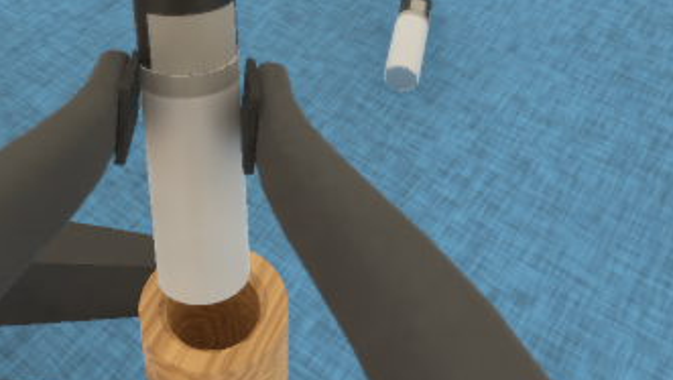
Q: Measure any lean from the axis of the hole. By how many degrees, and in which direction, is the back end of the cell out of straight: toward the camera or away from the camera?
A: 12°, away from the camera

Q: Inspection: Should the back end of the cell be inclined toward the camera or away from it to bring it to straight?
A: The back end should be inclined 12° toward the camera.

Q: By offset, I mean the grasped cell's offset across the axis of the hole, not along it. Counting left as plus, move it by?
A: -1.5 mm

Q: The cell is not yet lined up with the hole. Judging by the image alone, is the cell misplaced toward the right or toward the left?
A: Toward the left

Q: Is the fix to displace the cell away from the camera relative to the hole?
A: No

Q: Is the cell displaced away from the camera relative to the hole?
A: Yes
